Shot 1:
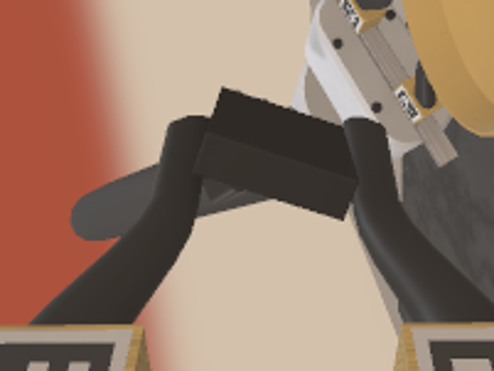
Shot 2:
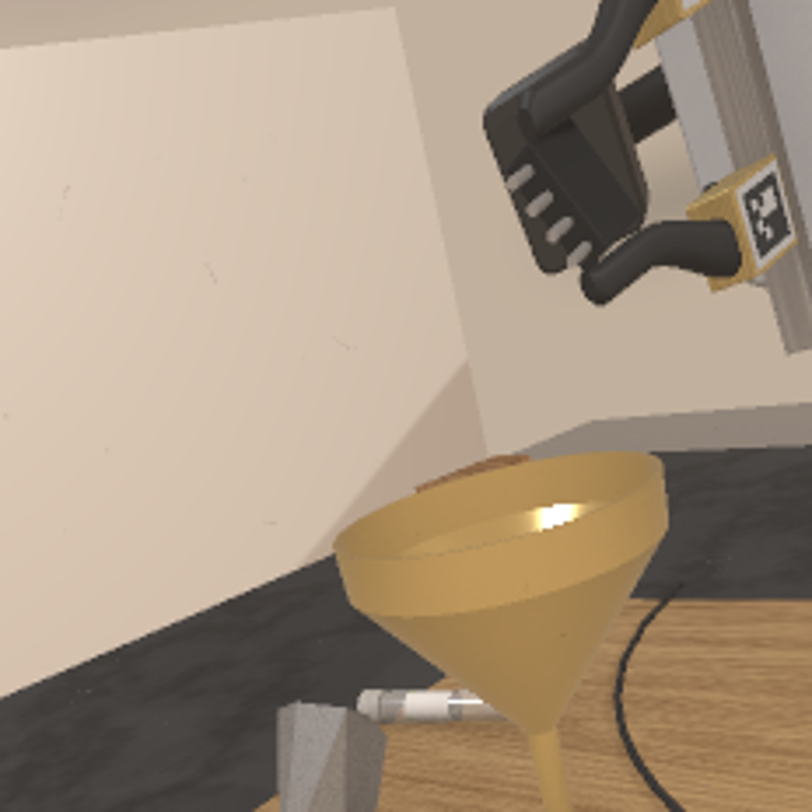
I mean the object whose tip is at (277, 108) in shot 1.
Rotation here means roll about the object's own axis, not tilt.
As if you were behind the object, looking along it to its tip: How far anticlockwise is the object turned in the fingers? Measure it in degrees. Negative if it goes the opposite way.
-18

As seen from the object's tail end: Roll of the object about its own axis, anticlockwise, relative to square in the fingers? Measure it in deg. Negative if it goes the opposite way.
-18
